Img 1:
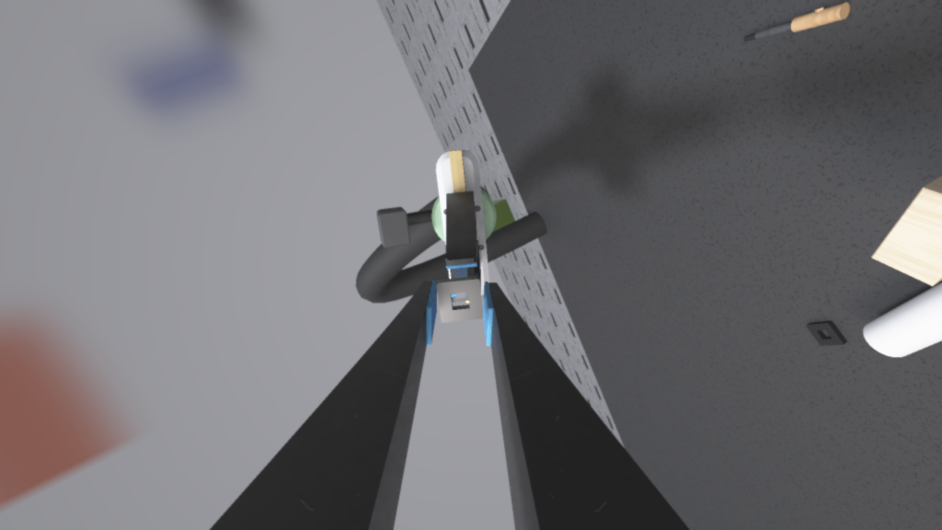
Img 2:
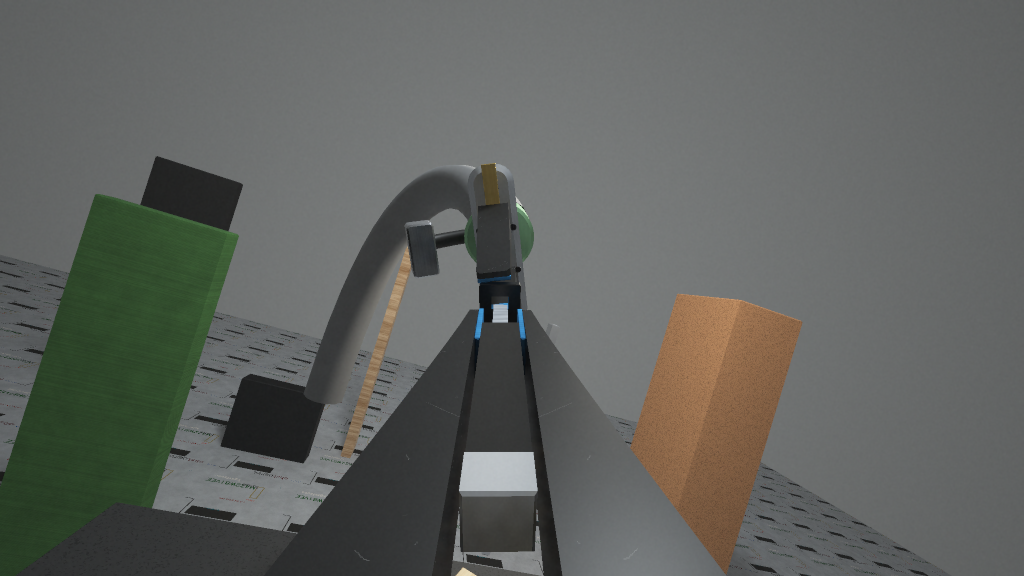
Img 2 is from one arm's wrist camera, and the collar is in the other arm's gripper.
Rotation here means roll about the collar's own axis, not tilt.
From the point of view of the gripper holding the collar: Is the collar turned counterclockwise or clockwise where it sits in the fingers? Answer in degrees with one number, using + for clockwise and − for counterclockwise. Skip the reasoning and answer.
-7
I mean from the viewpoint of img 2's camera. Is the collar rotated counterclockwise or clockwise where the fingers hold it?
clockwise
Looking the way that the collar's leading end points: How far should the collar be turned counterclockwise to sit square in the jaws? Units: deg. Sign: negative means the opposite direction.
-7
